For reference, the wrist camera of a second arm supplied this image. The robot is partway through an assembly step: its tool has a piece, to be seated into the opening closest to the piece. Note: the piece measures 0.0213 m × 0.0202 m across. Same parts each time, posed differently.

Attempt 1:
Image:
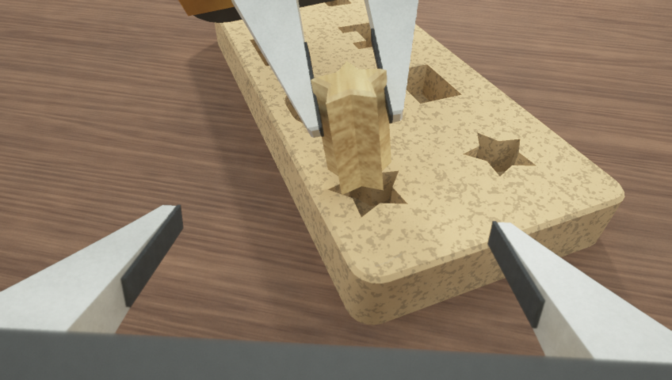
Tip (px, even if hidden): [360, 175]
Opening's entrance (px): [369, 187]
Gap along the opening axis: 4.0 mm

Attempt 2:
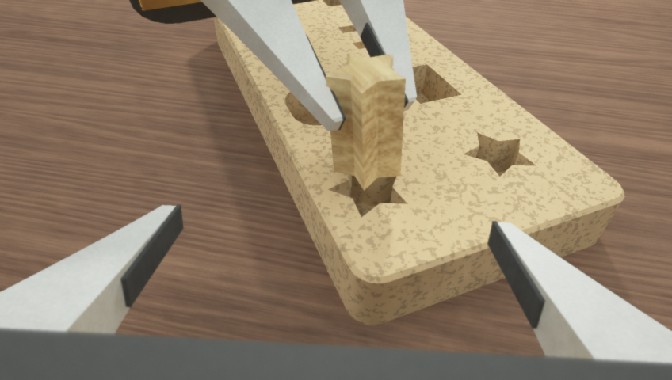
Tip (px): [368, 168]
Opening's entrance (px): [369, 187]
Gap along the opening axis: 6.8 mm

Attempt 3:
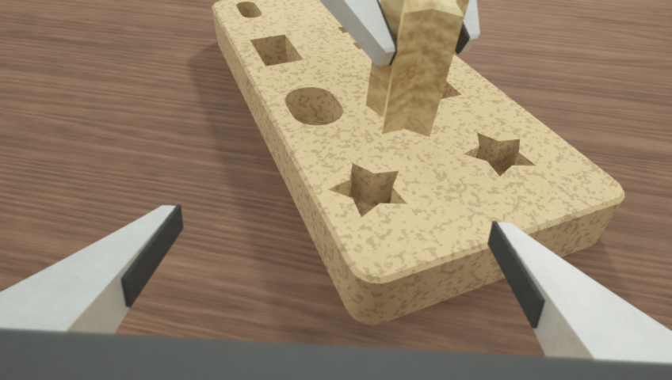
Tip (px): [402, 117]
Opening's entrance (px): [369, 187]
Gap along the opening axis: 28.3 mm

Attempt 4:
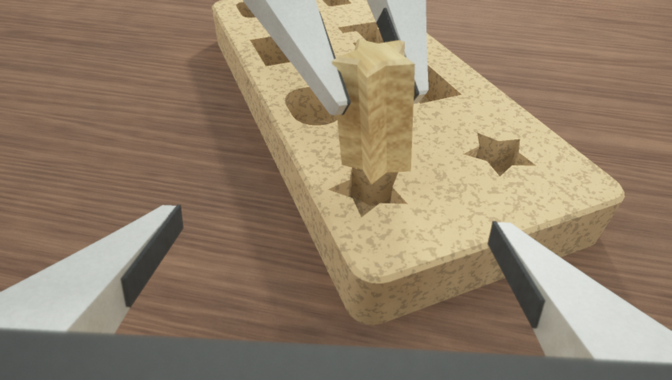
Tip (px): [377, 163]
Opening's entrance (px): [369, 187]
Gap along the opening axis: 12.3 mm

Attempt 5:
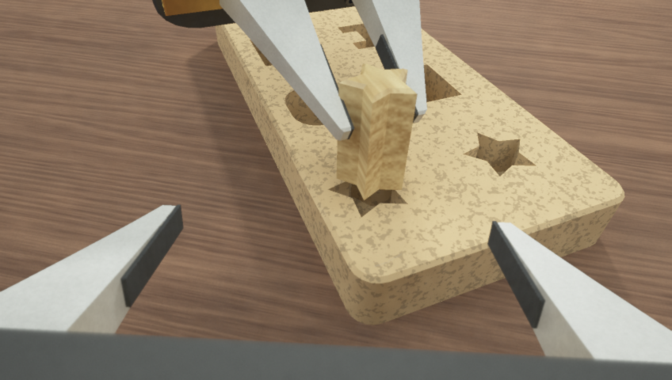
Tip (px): [370, 179]
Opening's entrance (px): [369, 187]
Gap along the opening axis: 3.8 mm

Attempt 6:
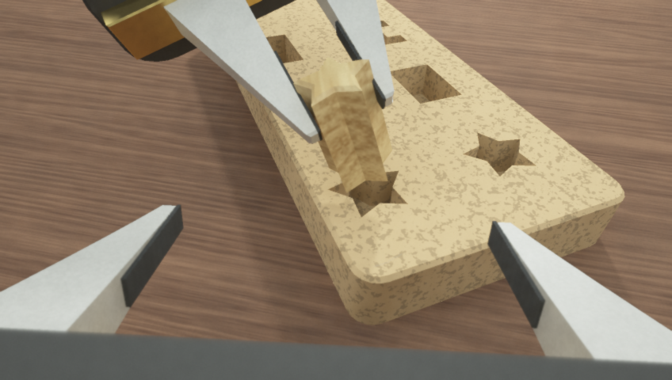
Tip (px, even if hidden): [363, 168]
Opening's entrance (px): [369, 187]
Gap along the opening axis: 8.0 mm
